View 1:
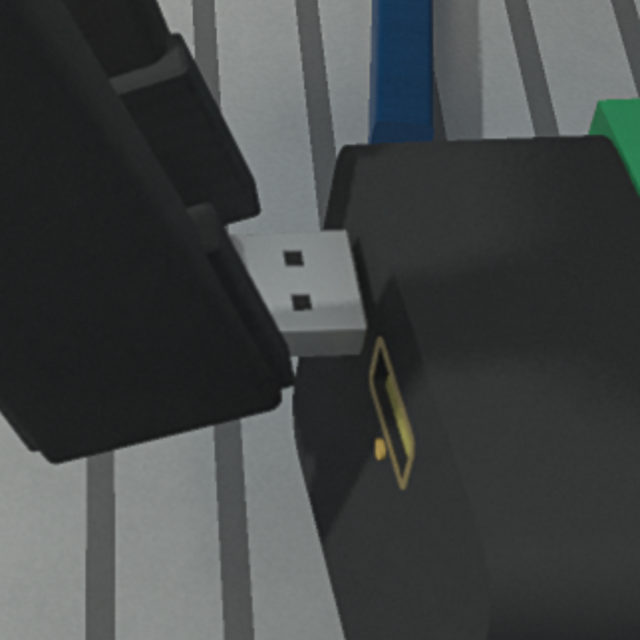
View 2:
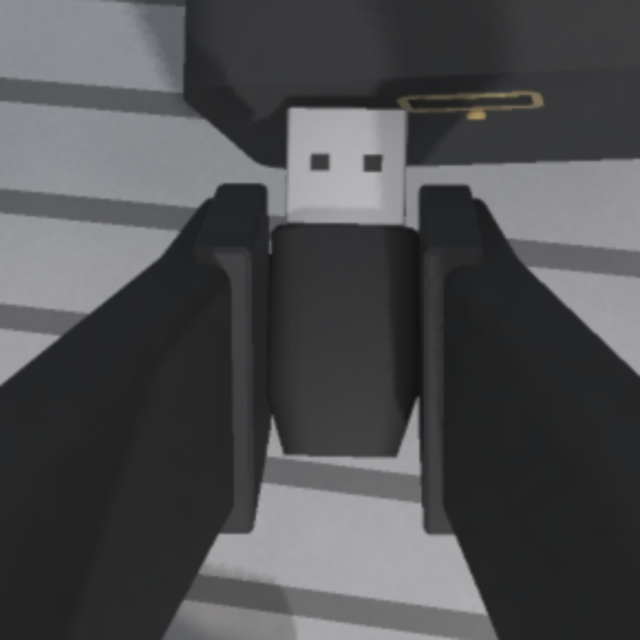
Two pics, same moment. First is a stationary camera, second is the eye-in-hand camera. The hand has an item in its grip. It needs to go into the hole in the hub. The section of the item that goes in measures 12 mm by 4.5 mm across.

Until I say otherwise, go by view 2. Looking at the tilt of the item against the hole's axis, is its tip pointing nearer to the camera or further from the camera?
Nearer
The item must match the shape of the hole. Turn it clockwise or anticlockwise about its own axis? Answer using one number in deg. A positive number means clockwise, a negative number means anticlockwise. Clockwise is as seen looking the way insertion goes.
-9
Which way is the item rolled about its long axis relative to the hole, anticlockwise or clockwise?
Clockwise
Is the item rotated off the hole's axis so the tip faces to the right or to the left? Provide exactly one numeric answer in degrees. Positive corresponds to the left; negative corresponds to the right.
-1
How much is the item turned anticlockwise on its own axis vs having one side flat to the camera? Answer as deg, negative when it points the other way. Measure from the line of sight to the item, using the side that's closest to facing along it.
+1
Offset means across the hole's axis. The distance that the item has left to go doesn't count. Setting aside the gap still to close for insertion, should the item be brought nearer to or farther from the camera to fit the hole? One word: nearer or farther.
farther
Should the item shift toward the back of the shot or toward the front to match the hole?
Toward the back
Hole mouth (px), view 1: [391, 411]
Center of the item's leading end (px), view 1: [355, 291]
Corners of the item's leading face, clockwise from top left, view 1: [348, 228], [368, 329], [362, 355], [341, 256]
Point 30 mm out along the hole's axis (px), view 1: [69, 422]
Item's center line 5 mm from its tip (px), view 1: [302, 293]
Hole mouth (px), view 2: [470, 101]
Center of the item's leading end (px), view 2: [348, 111]
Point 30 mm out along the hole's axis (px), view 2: [476, 397]
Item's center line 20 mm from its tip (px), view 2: [343, 308]
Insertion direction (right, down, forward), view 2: [0.00, -0.97, 0.26]
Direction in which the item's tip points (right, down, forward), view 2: [0.02, -0.97, 0.22]
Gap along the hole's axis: 1.4 mm
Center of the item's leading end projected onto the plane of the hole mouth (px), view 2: [348, 98]
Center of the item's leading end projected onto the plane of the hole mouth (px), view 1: [369, 291]
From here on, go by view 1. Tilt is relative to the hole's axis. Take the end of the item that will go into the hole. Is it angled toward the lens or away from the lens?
Toward the lens
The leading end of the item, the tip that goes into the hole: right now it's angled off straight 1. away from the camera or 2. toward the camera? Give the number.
2
